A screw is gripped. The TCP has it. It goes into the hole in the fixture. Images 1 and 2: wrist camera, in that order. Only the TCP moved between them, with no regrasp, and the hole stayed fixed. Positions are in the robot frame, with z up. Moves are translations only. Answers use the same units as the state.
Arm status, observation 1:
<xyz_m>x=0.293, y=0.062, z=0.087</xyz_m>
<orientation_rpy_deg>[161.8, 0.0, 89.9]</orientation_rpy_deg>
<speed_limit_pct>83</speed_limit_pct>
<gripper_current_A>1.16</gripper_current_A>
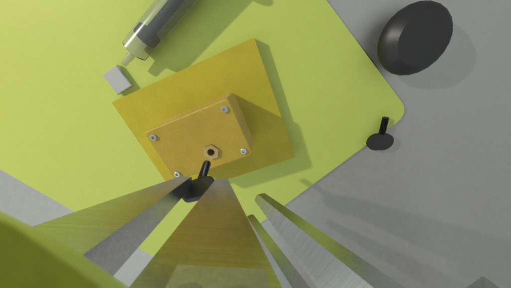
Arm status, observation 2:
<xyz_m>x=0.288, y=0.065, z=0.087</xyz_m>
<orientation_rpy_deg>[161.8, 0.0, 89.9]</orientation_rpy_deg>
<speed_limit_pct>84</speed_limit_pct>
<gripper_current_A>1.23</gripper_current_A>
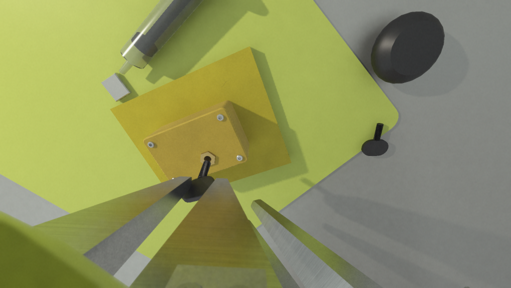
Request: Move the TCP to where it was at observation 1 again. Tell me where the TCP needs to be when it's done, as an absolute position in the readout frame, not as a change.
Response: x=0.293, y=0.062, z=0.087
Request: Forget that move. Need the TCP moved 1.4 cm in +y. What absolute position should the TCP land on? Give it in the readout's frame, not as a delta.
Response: x=0.288, y=0.079, z=0.087
